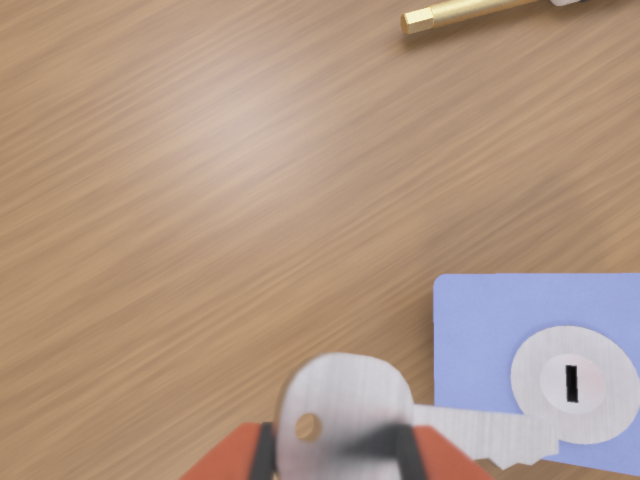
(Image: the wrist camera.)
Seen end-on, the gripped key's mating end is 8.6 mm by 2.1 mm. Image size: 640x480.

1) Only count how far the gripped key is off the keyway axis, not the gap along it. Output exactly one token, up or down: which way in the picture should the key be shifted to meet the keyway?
up
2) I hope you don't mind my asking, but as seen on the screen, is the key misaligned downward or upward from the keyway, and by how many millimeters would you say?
Downward, 3.9 mm
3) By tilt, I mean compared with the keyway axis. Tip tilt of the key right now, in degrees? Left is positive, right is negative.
-37°
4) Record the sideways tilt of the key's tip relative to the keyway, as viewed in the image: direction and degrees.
Right, 37°
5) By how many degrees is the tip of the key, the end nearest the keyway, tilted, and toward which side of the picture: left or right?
37° to the right
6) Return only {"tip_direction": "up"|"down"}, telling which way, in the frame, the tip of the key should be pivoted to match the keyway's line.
{"tip_direction": "up"}
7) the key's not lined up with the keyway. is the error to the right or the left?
to the left
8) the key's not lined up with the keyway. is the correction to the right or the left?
to the right
